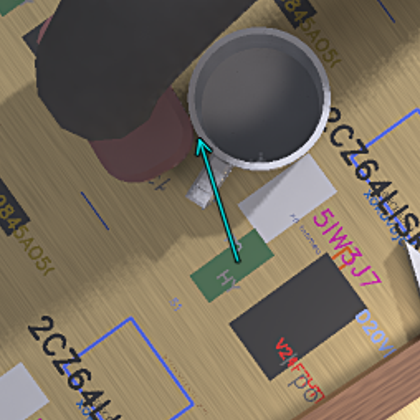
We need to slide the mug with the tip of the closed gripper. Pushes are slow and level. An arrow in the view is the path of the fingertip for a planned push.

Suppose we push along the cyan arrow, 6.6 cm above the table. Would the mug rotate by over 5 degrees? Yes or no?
Yes
